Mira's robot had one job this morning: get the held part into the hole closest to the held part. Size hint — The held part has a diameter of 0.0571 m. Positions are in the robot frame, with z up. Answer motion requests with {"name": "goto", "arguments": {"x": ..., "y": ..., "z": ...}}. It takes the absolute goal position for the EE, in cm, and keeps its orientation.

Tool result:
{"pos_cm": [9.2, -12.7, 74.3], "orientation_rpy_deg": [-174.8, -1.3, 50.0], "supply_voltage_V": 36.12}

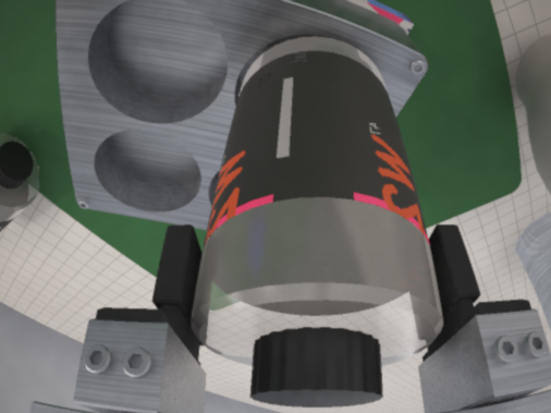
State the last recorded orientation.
[-174.8, -1.3, 50.0]
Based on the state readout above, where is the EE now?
[9.2, -12.7, 74.3]
